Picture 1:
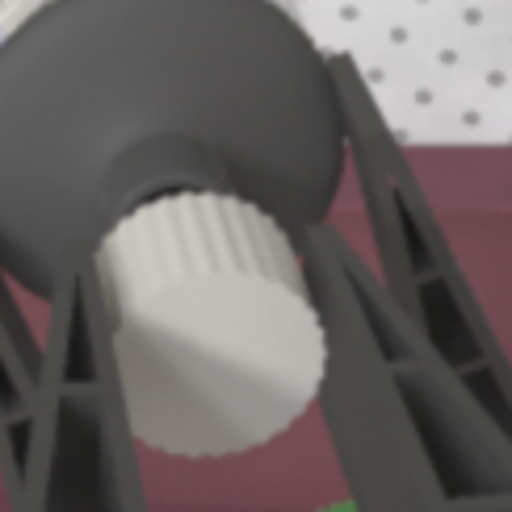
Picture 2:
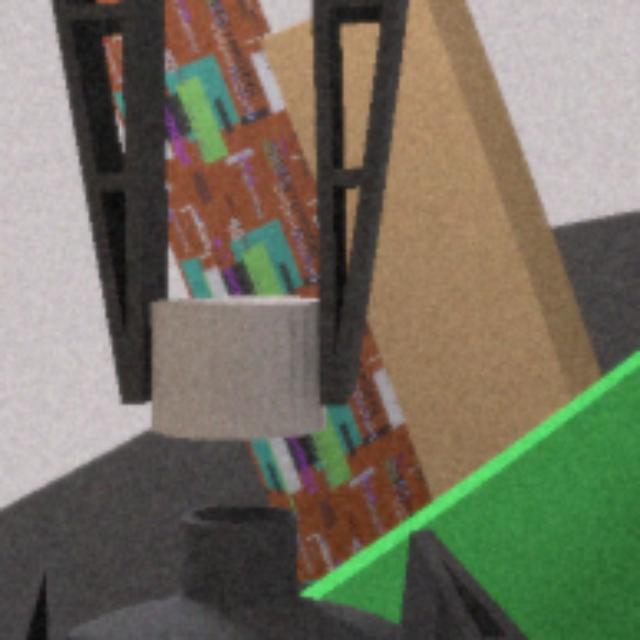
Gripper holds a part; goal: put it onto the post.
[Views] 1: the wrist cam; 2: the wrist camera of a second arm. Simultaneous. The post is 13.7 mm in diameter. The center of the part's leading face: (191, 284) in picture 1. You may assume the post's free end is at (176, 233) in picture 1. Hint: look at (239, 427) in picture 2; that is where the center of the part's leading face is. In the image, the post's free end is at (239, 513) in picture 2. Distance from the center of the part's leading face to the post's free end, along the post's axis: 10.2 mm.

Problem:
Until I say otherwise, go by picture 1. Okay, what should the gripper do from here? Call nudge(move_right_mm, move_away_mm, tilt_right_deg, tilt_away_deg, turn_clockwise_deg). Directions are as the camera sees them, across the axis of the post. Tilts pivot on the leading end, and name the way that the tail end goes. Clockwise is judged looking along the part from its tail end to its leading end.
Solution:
nudge(0.0, 0.0, 0, 0, 0)
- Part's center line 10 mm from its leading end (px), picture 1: (207, 339)
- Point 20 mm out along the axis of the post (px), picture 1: (206, 338)
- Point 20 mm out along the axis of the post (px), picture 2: (238, 344)
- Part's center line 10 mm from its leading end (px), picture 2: (238, 342)
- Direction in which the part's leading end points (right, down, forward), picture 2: [0.01, 1.00, -0.03]
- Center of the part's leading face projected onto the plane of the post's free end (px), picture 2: (239, 513)
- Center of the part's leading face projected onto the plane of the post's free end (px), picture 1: (176, 233)
